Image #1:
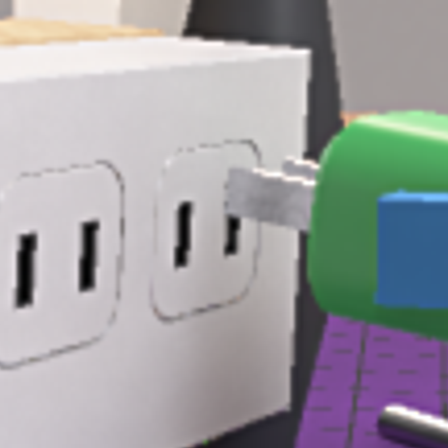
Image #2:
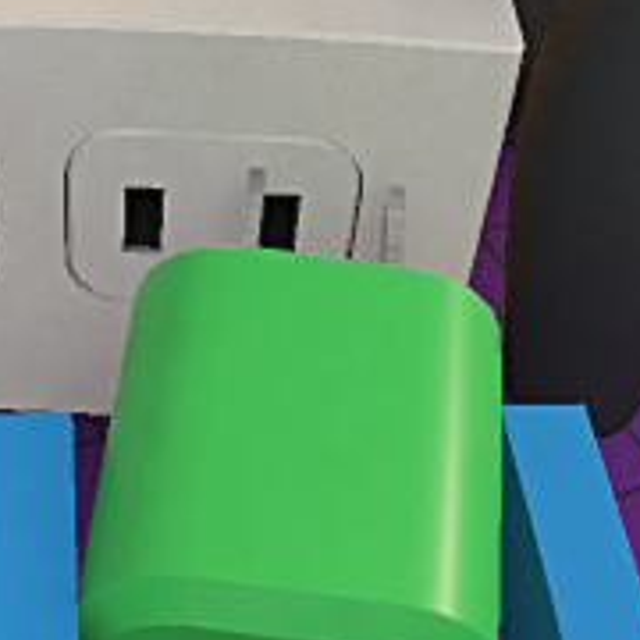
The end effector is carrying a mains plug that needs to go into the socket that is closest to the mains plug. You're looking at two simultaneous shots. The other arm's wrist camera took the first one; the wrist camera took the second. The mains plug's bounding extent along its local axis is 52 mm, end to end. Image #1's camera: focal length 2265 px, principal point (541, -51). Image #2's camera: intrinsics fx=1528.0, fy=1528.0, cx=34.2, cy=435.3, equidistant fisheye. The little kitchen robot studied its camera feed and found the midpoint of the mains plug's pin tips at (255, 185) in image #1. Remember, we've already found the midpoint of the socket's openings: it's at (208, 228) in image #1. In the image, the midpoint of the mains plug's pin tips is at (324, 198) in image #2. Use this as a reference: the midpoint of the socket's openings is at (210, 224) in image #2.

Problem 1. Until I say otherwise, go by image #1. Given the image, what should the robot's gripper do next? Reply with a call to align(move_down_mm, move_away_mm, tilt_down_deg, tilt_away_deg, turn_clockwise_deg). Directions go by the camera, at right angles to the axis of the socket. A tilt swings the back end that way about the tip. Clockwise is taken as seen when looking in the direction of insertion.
align(6.5, -9.2, -4, 5, 0)
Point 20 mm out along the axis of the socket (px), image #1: (346, 246)
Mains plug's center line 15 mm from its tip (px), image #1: (350, 204)
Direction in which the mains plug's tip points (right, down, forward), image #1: [-0.88, -0.13, 0.46]
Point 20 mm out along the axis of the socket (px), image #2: (210, 383)
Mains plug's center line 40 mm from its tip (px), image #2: (289, 571)
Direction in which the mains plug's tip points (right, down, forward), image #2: [0.18, -0.80, 0.57]
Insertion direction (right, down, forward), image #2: [0.08, -0.77, 0.63]
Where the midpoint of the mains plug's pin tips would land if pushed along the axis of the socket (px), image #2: (323, 190)
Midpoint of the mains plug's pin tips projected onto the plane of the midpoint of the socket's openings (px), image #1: (249, 184)
